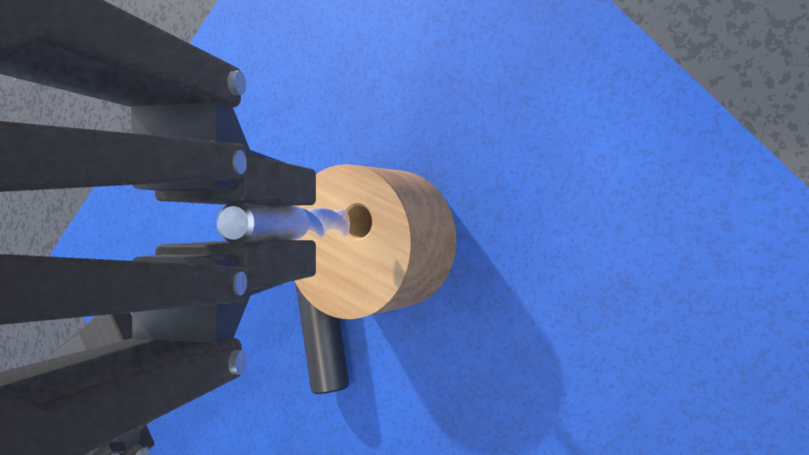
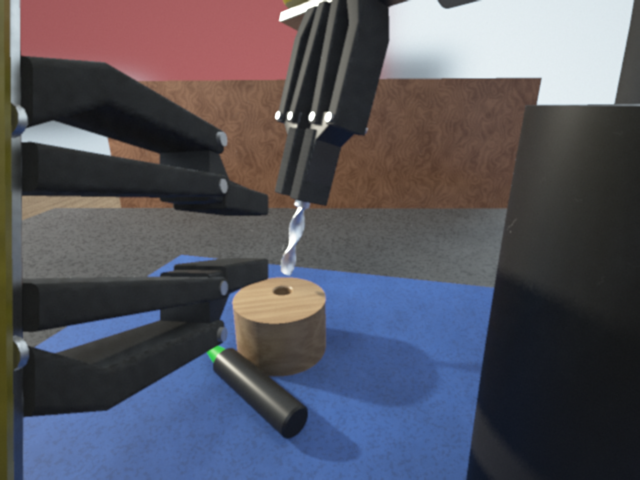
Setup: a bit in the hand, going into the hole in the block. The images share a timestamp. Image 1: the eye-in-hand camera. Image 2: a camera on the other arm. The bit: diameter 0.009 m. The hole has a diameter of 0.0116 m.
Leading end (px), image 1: [344, 222]
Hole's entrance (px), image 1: [357, 221]
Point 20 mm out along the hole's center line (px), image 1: [321, 222]
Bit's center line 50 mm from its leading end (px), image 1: [282, 222]
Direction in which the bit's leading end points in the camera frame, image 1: [0.23, -0.01, 0.97]
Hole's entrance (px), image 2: [282, 290]
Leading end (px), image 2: [285, 272]
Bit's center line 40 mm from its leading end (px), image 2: [300, 210]
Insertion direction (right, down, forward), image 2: [0.01, 0.94, 0.35]
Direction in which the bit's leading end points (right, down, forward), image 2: [-0.24, 0.96, 0.16]
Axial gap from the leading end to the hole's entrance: 11.4 mm
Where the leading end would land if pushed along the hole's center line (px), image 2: [286, 289]
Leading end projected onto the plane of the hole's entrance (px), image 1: [363, 222]
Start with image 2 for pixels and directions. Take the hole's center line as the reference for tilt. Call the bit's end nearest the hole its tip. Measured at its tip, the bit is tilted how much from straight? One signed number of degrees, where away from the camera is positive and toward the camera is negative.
-8.9°
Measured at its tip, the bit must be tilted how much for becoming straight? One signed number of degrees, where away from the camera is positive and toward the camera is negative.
+8.9°
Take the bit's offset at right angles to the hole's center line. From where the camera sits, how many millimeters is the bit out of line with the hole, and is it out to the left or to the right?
2.5 mm, to the right
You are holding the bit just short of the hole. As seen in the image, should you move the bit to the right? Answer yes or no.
No
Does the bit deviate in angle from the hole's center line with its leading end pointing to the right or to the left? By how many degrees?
Left, 15.5 degrees
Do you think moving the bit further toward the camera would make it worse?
No
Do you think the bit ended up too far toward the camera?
No
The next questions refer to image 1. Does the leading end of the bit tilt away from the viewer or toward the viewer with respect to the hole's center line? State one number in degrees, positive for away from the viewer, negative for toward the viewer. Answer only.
+17.8
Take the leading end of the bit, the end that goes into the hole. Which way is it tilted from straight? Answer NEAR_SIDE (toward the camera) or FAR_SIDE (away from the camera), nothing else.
FAR_SIDE
